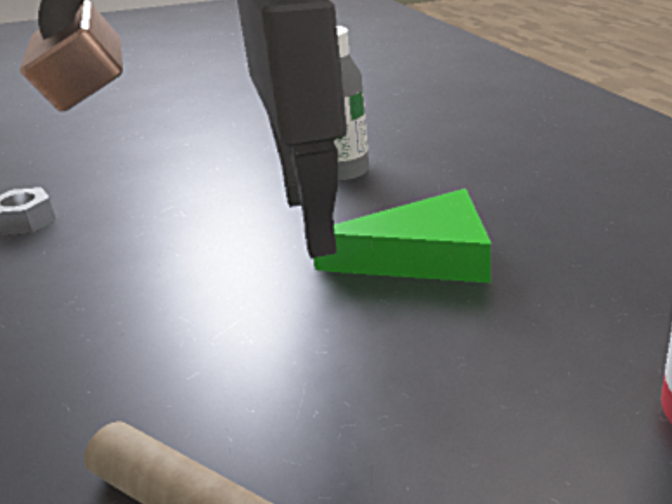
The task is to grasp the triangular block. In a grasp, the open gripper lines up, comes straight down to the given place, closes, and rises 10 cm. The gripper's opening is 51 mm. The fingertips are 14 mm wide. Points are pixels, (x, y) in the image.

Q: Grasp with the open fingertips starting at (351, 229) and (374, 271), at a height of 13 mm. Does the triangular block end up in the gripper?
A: Yes
